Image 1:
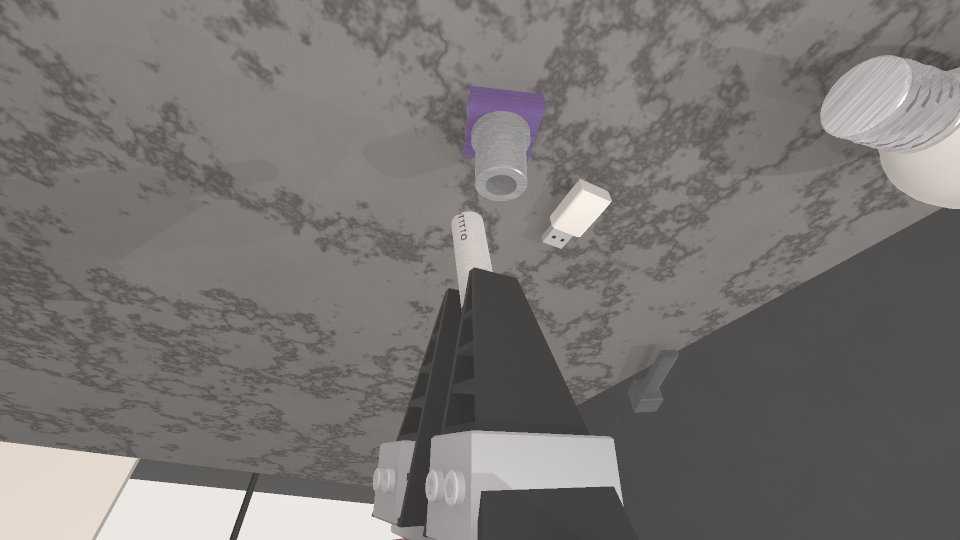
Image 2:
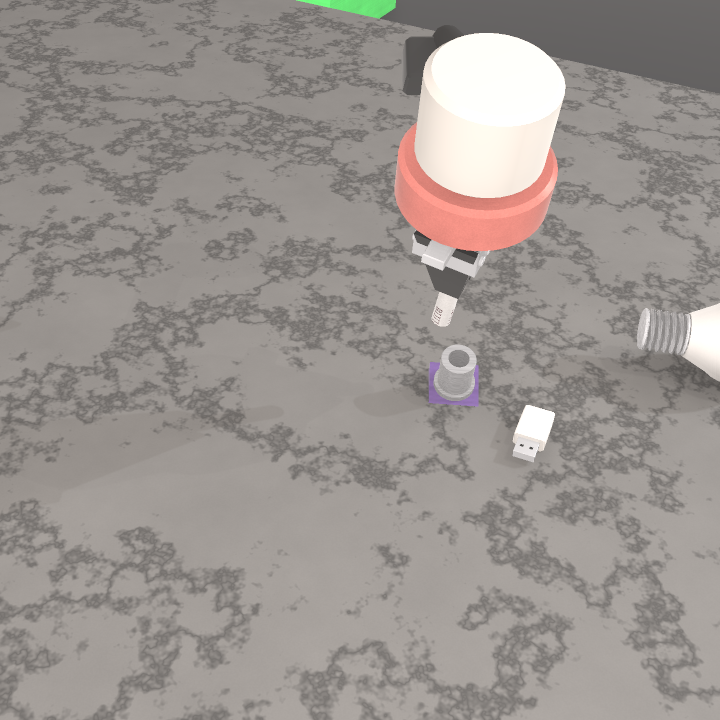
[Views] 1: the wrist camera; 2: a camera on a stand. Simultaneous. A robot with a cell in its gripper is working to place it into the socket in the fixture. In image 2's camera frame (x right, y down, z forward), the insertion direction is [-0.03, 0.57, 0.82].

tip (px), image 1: (467,222)
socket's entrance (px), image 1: (500,185)
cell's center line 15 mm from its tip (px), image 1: (472,257)
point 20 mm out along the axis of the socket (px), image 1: (501,230)
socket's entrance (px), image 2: (459,358)
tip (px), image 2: (440,320)
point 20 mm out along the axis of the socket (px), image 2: (463,337)
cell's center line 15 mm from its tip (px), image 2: (447,300)
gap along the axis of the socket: 23 mm
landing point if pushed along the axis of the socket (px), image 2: (436,345)
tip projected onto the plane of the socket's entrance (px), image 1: (469,167)

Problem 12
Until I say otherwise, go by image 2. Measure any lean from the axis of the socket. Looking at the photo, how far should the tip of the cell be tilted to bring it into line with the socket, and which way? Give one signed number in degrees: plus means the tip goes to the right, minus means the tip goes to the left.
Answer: 6°

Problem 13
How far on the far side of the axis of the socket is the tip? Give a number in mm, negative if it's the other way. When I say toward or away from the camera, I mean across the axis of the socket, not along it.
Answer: 6

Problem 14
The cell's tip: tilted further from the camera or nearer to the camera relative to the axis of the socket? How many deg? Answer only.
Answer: nearer, 11 degrees

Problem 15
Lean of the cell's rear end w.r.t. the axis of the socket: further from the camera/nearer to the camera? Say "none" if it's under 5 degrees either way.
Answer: further
